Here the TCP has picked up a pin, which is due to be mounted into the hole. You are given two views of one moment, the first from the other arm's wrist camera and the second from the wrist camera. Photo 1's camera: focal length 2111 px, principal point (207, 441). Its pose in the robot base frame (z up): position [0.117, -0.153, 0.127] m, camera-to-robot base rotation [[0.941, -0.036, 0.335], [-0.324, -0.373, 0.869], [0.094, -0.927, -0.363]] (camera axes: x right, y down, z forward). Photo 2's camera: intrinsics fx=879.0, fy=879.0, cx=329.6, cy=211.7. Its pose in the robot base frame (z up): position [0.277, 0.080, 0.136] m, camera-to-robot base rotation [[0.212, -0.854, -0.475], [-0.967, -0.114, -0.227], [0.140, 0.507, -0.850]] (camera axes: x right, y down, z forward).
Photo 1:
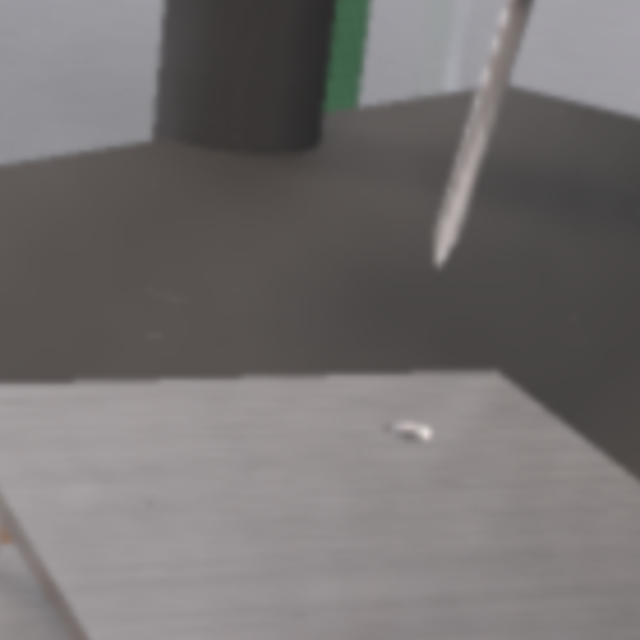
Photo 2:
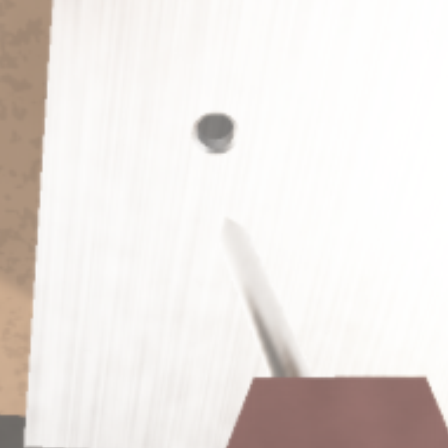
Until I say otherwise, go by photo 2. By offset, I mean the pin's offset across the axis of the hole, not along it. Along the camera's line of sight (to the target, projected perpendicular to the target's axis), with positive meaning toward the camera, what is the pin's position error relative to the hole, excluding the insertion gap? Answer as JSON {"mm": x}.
{"mm": 0.6}

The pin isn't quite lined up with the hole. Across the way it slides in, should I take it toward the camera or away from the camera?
away

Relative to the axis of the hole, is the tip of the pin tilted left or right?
Left

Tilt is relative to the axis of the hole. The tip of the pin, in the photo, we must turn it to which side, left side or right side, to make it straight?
right

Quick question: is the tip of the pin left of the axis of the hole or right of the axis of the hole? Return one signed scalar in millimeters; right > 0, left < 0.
0.5

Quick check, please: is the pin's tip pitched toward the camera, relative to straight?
No

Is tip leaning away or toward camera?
away

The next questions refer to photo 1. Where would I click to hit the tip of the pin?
(437, 266)

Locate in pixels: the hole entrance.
(407, 431)

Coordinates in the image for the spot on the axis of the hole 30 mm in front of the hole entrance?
(439, 202)

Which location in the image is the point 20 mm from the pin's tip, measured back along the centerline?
(485, 112)

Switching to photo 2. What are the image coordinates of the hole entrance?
(215, 133)

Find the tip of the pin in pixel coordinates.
(226, 218)

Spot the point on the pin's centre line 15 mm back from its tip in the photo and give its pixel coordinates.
(255, 290)

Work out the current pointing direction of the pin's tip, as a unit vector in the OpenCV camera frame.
[-0.28, -0.42, 0.86]

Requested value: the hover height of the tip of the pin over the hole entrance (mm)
22.0

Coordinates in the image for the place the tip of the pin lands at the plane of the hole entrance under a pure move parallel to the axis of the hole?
(219, 128)

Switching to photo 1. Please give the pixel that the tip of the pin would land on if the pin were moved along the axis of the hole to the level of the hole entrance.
(414, 432)

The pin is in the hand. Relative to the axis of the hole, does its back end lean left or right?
Right

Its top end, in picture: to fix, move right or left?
left
